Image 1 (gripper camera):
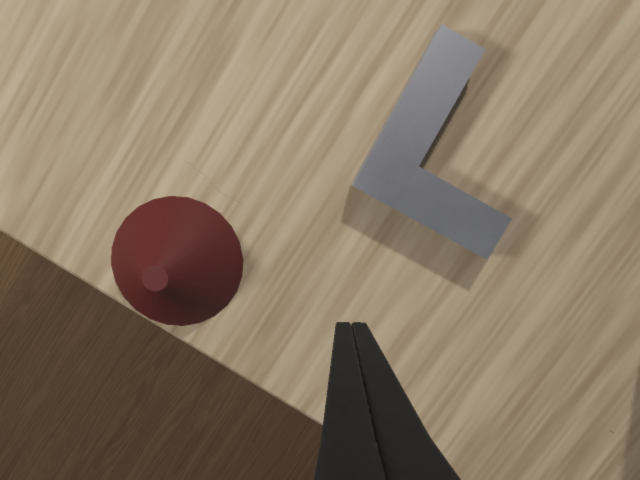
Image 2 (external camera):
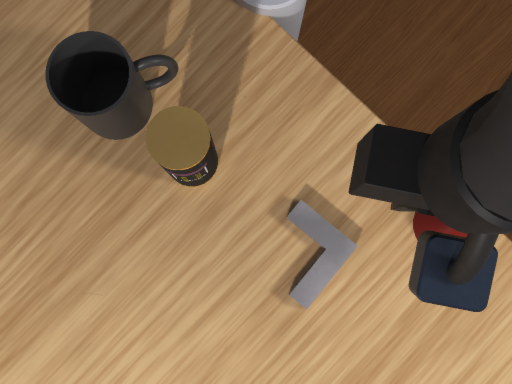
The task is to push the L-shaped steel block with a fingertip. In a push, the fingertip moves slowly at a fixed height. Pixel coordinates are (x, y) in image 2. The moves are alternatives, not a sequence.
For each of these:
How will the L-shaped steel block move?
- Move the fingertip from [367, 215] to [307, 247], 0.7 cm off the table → It slides, and turns counterclockwise by about 20° (seen from above).
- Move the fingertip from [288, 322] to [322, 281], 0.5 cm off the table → It slides, and turns counterclockwise by about 15° (seen from above).
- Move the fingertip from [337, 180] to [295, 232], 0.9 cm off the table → It slides, and turns counterclockwise by about 30° (seen from above).
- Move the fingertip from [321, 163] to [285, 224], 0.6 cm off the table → It slides, and turns counterclockwise by about 25° (seen from above).
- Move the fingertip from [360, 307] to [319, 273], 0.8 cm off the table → It slides, and turns clockwise by about 10° (seen from above).
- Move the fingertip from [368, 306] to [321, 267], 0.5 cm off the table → It slides, and turns clockwise by about 5° (seen from above).
